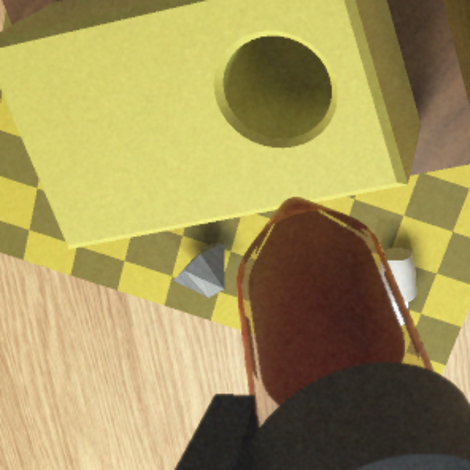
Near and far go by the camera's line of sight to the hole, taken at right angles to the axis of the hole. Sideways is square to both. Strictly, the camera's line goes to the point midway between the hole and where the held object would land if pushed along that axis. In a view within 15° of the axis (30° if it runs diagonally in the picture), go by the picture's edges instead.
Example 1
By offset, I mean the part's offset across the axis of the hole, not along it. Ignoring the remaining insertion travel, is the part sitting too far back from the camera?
Yes.
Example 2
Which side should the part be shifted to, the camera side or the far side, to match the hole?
The camera side, 2.3 mm.
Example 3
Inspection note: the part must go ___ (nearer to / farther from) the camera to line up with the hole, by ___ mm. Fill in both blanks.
Nearer to, 2.3 mm
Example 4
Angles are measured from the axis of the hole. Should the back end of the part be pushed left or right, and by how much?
Left, 18.1°
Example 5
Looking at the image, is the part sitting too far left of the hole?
No
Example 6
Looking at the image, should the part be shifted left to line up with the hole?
Yes
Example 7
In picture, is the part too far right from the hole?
Yes
